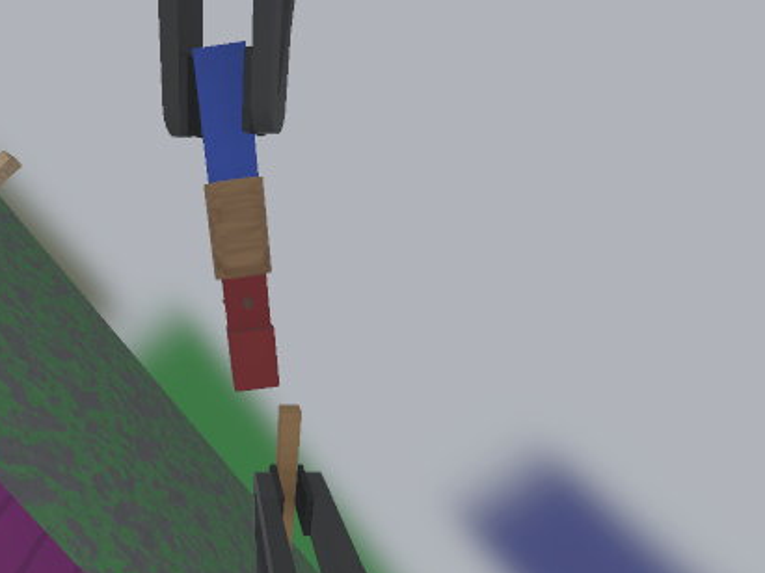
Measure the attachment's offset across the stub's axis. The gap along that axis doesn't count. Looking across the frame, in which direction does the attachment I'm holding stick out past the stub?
To the left.
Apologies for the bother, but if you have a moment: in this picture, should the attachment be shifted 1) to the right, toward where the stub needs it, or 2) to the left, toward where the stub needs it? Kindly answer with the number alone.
1
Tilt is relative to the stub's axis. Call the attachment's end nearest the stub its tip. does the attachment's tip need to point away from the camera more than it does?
yes
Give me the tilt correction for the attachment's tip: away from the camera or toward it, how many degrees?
Away from the camera, 3.9°
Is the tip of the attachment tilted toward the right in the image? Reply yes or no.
yes
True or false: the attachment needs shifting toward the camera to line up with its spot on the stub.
False
